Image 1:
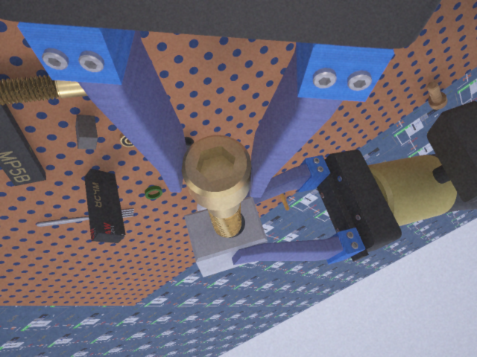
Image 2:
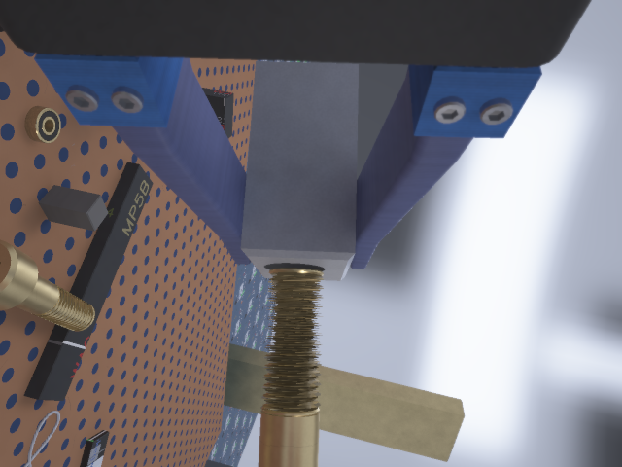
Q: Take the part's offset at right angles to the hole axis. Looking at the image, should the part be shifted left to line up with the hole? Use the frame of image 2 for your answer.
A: Yes
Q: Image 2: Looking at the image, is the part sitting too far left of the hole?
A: No
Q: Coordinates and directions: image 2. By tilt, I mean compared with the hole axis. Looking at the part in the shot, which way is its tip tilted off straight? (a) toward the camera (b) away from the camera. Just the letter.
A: a
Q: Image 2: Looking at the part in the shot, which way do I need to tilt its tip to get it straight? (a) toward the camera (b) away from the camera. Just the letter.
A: b
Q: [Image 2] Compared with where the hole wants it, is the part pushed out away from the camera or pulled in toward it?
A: Pushed out
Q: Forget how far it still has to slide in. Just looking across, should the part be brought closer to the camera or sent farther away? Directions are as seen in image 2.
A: closer
